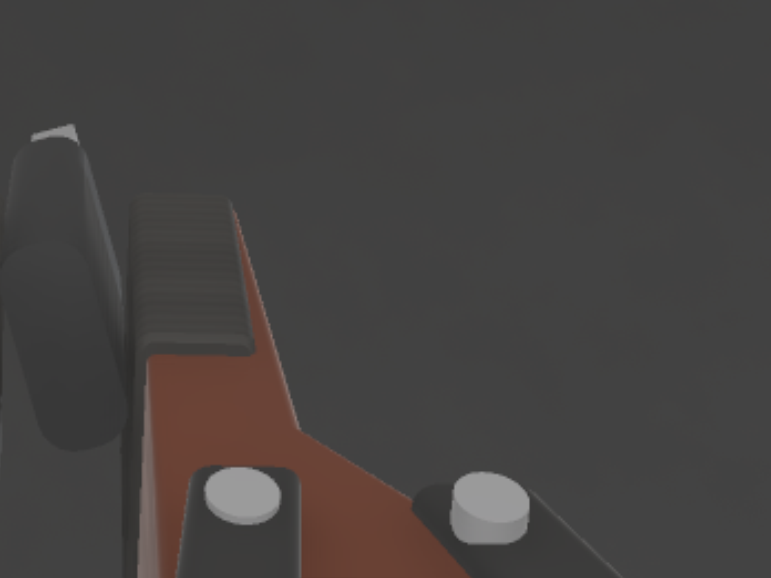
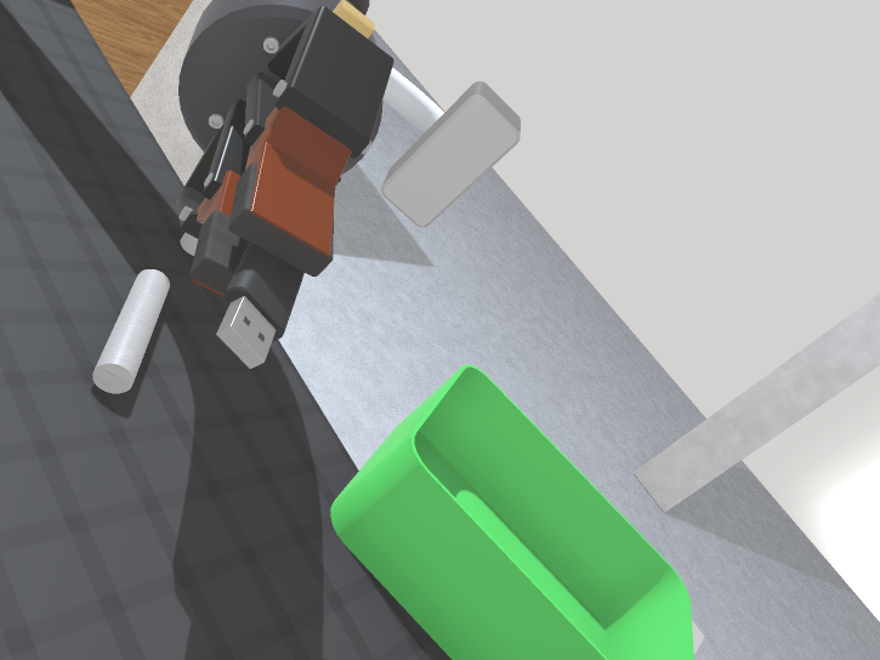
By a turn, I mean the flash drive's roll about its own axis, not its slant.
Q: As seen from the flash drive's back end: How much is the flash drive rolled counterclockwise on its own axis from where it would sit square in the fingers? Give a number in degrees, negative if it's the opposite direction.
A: +17
